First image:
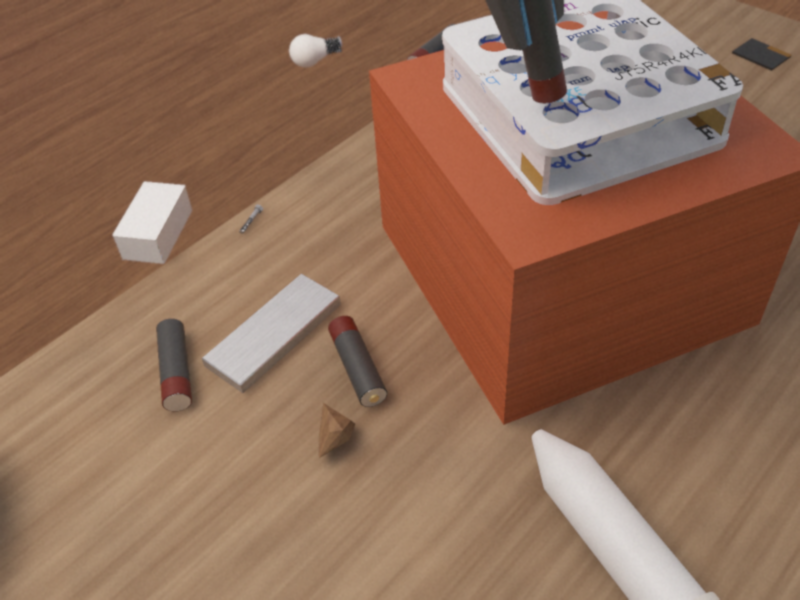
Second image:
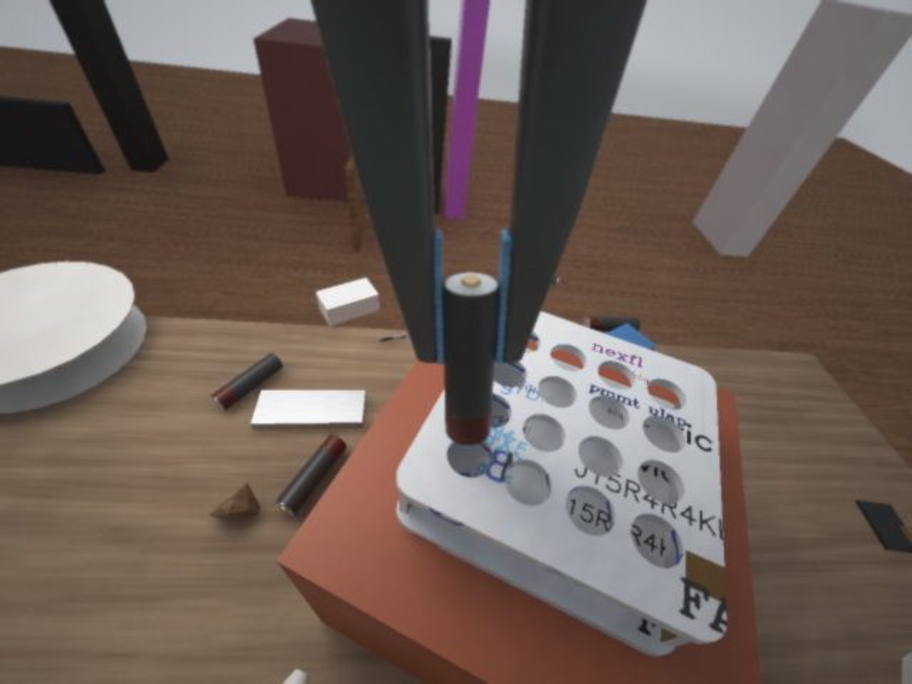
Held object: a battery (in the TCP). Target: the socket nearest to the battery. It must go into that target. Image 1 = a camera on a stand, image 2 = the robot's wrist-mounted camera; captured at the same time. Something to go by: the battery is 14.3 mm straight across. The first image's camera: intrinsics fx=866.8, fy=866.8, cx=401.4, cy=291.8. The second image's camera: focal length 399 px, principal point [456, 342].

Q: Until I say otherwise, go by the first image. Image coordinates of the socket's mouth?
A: [560, 112]
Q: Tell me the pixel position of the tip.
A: [549, 94]
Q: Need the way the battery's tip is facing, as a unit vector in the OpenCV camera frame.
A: [0.28, 0.71, 0.64]
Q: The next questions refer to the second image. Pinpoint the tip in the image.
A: [467, 429]
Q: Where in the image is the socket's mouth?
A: [469, 455]
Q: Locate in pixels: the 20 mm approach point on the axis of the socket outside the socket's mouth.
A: [478, 421]
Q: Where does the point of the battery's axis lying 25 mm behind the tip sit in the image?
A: [469, 365]
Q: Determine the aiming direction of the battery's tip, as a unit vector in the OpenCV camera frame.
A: [0.00, 0.84, 0.54]
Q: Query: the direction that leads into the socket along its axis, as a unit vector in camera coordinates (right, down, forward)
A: [-0.10, 0.69, 0.72]
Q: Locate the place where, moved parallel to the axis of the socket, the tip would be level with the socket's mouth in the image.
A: [465, 440]
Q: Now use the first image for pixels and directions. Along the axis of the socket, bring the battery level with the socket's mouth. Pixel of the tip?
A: [548, 109]
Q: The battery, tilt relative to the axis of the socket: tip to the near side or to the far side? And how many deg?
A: Near side, 3°
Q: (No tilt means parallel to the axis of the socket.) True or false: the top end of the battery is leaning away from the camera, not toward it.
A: True
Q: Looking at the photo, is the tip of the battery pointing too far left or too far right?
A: It's pointing too far right.
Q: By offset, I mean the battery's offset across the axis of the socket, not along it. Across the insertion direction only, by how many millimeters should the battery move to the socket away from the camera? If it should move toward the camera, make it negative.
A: -1.6 mm
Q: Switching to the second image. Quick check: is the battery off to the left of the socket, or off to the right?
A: It's off to the left.
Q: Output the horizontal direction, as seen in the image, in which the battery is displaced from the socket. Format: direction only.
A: left
